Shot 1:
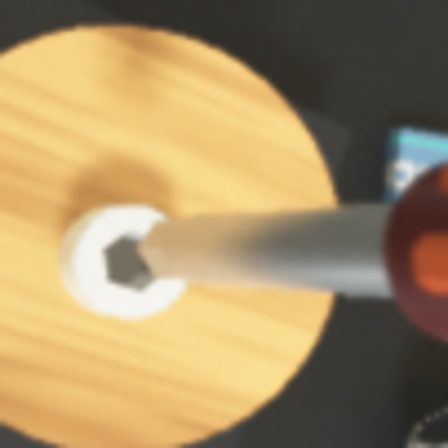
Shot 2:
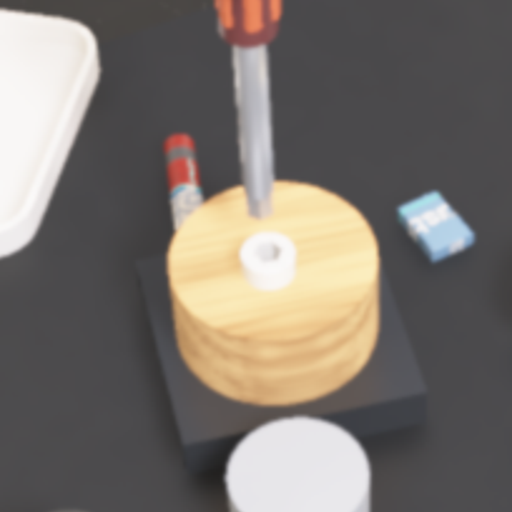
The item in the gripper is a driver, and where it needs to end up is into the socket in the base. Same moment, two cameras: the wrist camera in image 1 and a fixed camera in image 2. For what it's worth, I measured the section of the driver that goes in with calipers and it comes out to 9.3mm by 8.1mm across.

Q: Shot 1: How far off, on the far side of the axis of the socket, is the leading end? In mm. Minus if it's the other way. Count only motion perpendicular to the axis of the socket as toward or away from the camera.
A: -0.8
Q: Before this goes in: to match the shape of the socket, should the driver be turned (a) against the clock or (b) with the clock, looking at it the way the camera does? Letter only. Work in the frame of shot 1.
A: b
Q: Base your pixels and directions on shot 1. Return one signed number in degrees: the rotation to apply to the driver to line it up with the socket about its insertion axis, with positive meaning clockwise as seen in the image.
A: 21
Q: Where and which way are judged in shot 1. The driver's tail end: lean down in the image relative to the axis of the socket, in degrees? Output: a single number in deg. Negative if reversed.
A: 0
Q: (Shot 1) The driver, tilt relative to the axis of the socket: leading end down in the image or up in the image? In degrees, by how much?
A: 0°
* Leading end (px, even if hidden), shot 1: [170, 248]
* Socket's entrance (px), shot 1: [134, 261]
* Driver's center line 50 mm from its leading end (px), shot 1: [330, 249]
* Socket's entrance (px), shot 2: [267, 252]
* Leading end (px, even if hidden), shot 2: [259, 210]
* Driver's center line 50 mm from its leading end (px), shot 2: [253, 97]
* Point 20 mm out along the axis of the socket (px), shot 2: [264, 210]
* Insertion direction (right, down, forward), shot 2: [0.01, 0.65, 0.76]
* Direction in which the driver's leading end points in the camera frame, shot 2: [0.01, 0.66, 0.76]
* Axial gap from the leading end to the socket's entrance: 18.4 mm
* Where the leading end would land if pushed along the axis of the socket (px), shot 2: [262, 249]
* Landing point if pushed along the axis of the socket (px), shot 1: [129, 248]
